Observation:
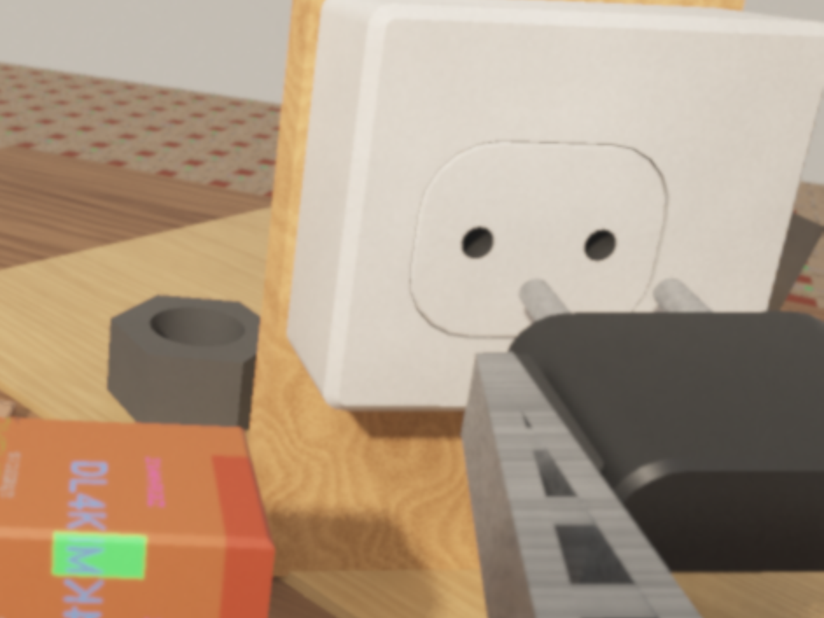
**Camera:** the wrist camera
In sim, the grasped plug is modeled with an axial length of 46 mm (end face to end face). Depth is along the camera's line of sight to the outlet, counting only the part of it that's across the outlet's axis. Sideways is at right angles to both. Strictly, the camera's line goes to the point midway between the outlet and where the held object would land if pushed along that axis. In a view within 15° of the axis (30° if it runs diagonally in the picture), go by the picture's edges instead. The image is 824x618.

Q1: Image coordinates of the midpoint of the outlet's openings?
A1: [539, 244]

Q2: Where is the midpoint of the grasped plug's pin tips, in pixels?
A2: [599, 289]

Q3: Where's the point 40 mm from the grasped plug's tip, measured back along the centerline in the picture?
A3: [773, 482]

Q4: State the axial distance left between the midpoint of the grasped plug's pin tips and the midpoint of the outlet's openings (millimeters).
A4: 7 mm

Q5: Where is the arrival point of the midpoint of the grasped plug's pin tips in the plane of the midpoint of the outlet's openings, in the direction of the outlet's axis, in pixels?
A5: [571, 271]

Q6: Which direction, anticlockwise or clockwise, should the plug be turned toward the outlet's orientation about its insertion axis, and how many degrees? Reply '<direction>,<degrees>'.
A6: clockwise,4

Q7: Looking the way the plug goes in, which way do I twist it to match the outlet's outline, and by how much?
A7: Clockwise, 4°

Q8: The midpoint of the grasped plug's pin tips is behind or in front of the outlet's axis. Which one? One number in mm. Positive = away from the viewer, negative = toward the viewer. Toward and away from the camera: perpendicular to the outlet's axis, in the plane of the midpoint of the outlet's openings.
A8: 7

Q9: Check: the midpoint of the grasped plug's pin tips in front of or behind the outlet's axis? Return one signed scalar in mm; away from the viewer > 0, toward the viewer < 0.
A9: 7

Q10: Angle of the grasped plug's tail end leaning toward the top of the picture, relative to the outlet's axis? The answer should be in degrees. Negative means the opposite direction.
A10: -10

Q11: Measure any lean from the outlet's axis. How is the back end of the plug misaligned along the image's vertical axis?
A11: Tilted down
